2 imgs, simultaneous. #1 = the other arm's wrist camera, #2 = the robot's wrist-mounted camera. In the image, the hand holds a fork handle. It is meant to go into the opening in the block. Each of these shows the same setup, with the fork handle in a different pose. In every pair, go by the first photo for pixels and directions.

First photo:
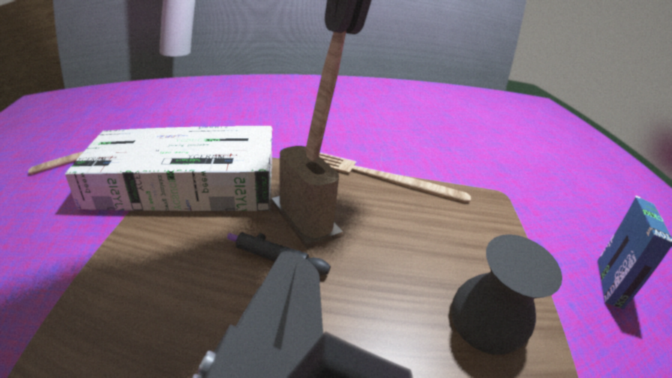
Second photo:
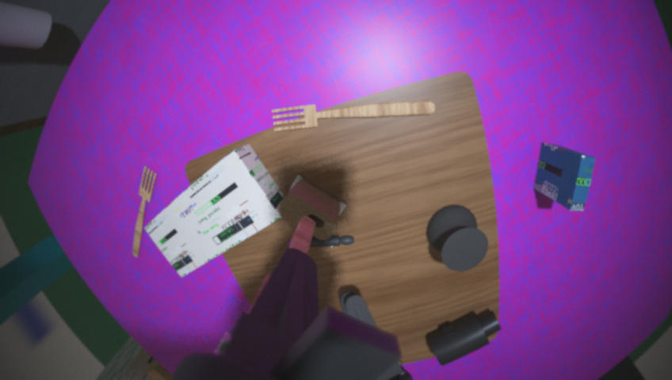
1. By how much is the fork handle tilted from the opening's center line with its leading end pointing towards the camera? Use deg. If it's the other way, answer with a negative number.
5

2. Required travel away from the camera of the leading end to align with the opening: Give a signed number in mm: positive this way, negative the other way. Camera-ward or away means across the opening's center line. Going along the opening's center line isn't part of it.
-4.5

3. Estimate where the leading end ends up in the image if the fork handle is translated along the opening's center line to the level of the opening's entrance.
[310, 163]

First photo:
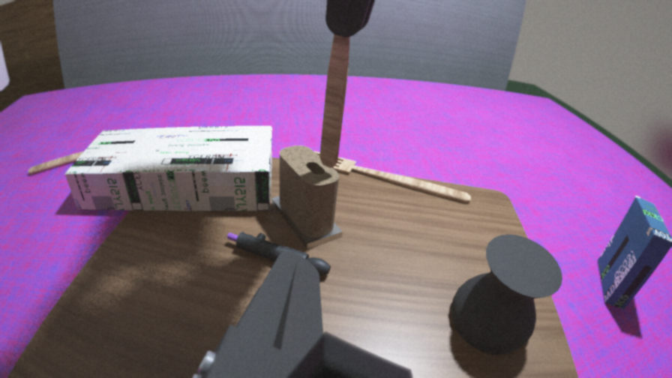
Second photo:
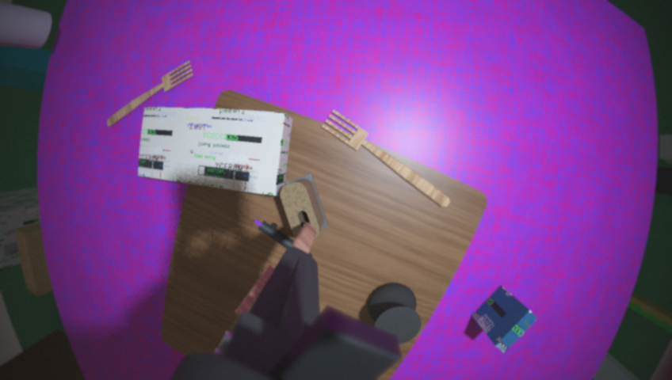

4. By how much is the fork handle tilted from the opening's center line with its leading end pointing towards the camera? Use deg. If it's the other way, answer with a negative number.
0

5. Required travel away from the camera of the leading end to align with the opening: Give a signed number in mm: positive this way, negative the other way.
3.4

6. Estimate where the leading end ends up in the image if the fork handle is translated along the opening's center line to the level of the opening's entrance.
[327, 172]

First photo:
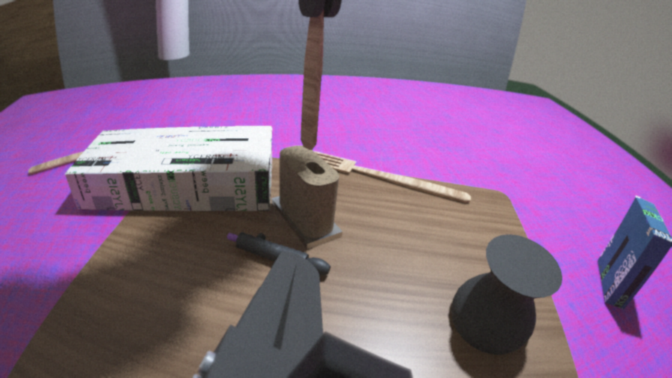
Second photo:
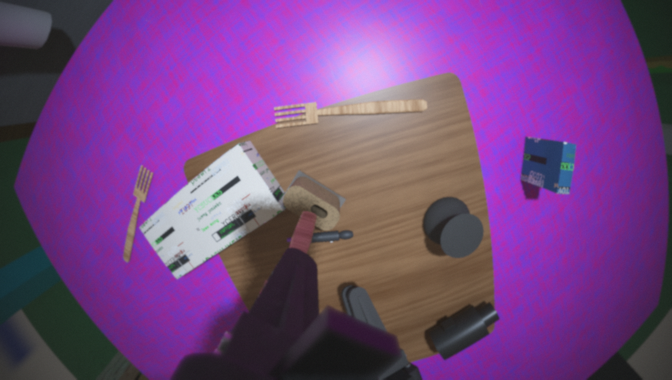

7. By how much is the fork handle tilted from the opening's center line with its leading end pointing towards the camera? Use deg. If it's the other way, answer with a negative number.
0

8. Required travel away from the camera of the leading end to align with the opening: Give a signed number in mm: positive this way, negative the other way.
-4.1

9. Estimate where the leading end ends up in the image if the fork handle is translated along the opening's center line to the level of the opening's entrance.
[307, 163]

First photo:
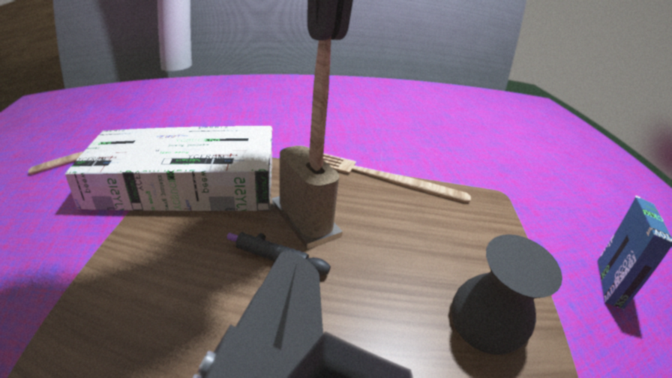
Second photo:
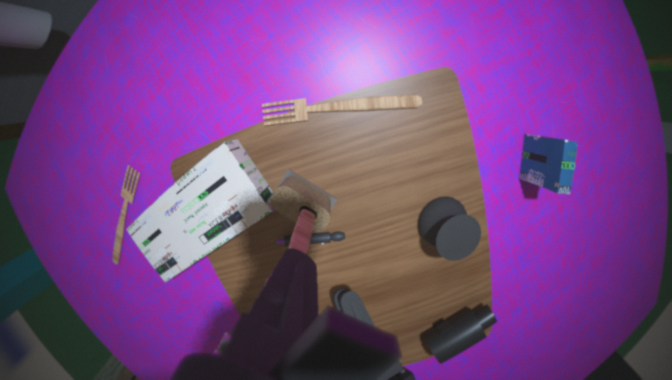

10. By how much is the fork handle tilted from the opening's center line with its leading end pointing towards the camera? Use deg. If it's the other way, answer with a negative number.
0

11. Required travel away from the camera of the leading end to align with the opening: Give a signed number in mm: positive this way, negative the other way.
0.0

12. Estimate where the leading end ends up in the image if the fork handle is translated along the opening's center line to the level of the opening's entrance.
[315, 168]

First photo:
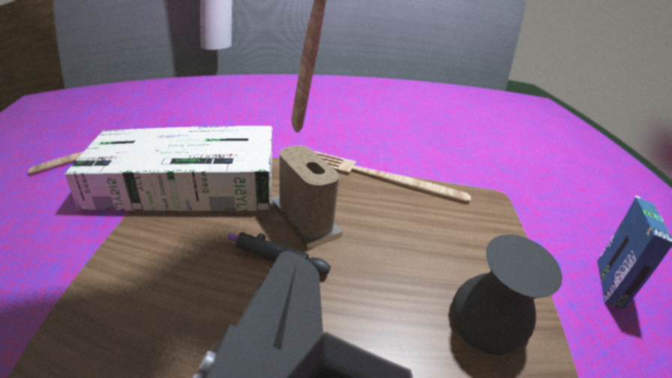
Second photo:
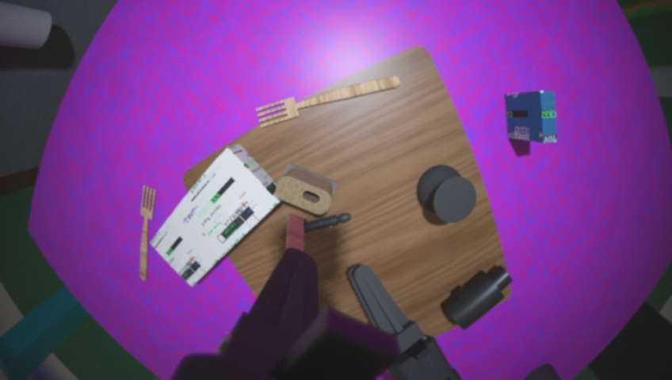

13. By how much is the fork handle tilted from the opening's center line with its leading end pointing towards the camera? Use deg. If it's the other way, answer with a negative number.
-4

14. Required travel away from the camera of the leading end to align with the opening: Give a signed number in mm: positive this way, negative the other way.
0.9

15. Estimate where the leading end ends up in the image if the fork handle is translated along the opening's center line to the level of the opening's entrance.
[294, 167]
